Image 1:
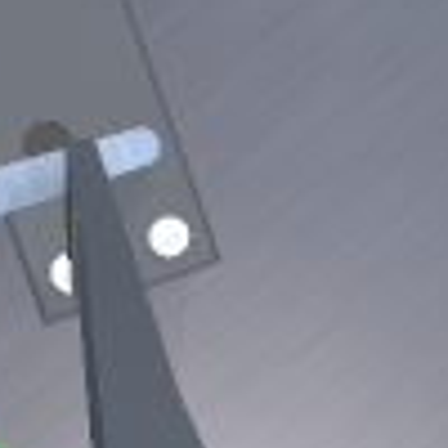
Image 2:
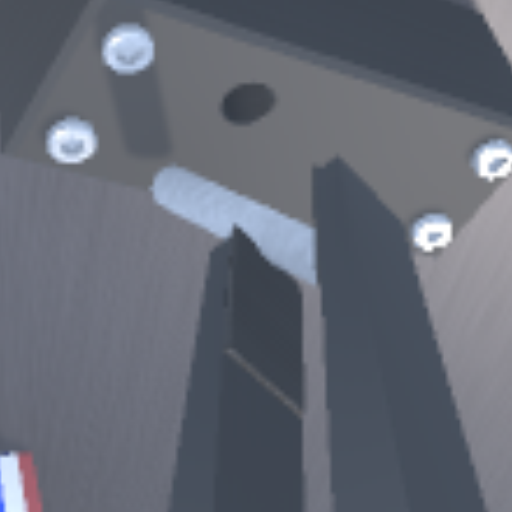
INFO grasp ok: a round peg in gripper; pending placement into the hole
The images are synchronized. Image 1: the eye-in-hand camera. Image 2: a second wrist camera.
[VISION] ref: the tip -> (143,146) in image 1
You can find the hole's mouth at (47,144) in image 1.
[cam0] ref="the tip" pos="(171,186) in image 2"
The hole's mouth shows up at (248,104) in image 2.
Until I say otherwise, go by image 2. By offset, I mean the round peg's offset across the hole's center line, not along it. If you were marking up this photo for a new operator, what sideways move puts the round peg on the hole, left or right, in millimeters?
Right, 10 mm
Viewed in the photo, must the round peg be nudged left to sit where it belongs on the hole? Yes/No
No
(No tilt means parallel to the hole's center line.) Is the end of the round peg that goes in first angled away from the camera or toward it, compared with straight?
away
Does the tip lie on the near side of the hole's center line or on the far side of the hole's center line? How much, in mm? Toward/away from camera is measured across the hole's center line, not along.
5 mm to the far side
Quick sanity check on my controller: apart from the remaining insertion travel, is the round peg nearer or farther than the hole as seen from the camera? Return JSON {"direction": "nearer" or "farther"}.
{"direction": "farther"}
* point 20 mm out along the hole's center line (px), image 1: (51,143)
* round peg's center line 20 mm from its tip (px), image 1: (58,172)
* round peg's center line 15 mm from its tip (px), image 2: (242,221)
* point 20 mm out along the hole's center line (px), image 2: (296,246)
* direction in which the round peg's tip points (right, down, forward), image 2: [-0.64, -0.15, 0.75]
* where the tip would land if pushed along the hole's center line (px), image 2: (165,166)
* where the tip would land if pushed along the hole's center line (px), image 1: (140,146)
